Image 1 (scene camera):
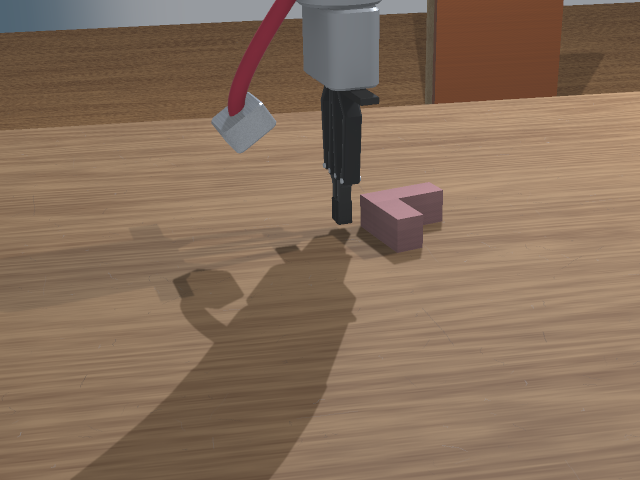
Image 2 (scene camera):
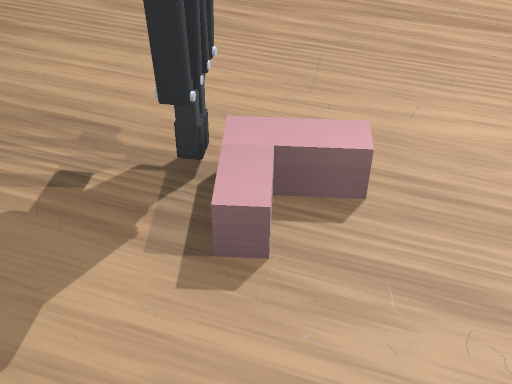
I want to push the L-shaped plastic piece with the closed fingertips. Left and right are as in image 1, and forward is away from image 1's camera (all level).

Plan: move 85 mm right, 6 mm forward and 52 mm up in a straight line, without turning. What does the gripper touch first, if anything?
The L-shaped plastic piece
